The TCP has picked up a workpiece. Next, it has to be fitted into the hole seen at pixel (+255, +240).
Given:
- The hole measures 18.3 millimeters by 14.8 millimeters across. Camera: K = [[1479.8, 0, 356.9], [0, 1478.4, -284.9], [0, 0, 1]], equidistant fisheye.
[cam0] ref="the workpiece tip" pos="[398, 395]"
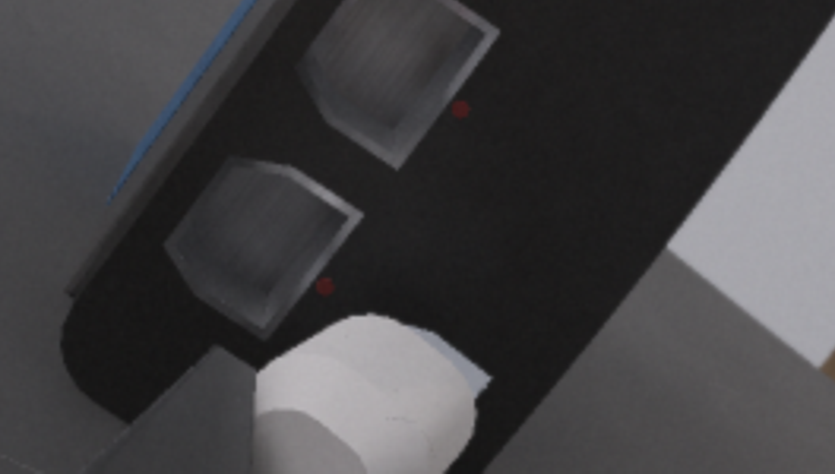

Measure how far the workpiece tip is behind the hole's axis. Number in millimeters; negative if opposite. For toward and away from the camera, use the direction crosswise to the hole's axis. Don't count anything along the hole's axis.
15.3
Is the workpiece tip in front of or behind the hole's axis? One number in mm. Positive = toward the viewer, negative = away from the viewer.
-15.3
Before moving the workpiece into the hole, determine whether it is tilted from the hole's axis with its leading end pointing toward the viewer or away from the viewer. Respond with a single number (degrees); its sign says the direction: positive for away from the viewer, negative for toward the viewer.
10
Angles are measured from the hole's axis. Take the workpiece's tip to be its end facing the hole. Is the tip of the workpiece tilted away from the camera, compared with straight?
Yes
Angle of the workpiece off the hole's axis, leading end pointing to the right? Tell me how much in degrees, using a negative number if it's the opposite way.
18
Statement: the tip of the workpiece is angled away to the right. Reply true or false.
true
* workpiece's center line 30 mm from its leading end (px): [314, 467]
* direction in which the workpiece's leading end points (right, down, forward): [0.30, 0.19, 0.94]
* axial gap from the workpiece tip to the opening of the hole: 9.5 mm
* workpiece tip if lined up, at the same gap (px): [249, 268]
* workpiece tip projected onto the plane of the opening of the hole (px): [396, 362]
